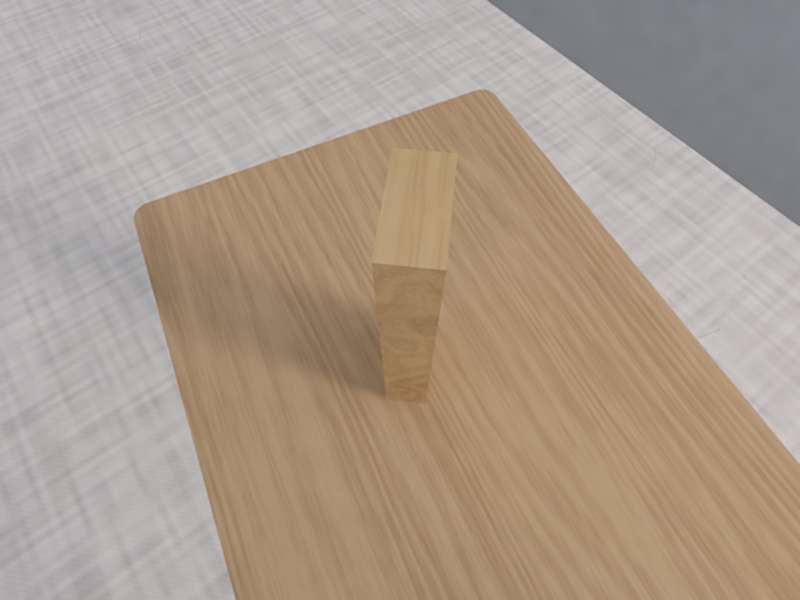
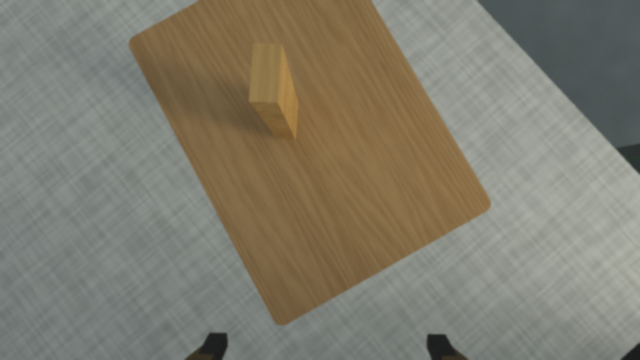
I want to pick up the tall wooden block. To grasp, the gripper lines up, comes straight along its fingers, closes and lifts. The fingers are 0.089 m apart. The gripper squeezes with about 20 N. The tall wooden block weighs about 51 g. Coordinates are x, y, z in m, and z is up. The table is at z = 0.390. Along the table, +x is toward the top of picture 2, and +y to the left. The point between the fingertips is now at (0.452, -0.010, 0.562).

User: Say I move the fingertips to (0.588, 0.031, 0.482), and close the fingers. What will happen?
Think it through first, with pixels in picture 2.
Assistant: Open fingertips: (208, 100) and (331, 100)
Their height above the table: 0.092 m
Way in: clear.
The fingers overlap it by 0.031 m from their tips.
Width at the pads: 0.019 m
Once gripped, the pads press on it head-on.
Weight: about 51 g
Center of mass: (279, 101)
The pads can hold that.
Answer: It's held firmly, and lifts cleanly.

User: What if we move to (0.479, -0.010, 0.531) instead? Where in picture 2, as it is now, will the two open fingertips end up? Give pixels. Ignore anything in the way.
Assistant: (245, 266) and (408, 266)

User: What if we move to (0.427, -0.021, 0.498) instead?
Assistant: (272, 340) and (413, 341)

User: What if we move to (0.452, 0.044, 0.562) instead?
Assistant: (109, 338) and (304, 339)

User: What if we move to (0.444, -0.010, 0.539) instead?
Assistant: (241, 336) and (413, 338)

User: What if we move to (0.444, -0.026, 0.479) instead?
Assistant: (285, 303) and (413, 304)

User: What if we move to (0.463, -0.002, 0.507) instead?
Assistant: (241, 285) and (385, 286)

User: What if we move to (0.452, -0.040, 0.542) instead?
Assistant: (298, 324) and (475, 325)
